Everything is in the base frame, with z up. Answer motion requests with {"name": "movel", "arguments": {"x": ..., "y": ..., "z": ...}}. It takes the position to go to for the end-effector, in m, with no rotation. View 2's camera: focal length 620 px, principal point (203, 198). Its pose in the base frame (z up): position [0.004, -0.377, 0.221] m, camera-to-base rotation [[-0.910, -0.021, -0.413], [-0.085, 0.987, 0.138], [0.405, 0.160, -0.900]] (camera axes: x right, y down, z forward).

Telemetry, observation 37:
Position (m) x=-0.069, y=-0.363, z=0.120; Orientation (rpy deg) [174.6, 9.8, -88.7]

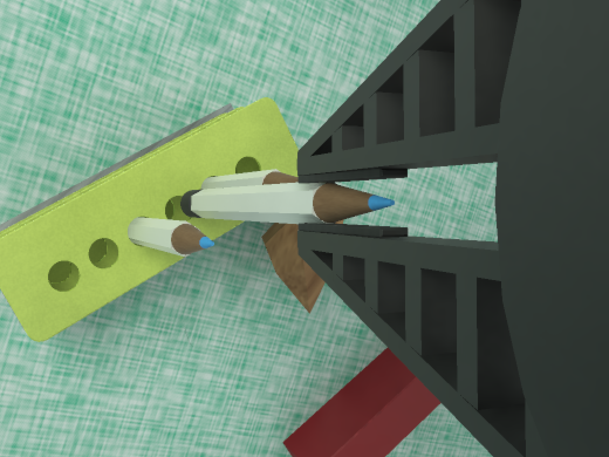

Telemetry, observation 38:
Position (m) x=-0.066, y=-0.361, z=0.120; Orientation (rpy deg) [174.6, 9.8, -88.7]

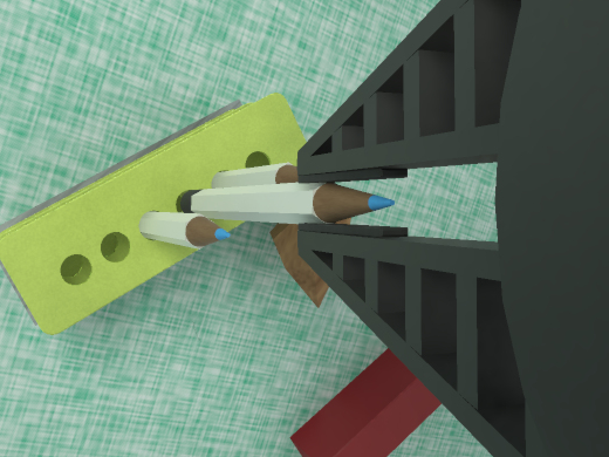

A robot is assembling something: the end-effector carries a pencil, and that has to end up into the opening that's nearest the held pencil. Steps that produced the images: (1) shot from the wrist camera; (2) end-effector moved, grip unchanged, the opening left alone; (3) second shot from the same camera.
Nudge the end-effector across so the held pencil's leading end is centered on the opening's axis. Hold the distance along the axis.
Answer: {"name": "movel", "arguments": {"x": -0.066, "y": -0.361, "z": 0.120}}
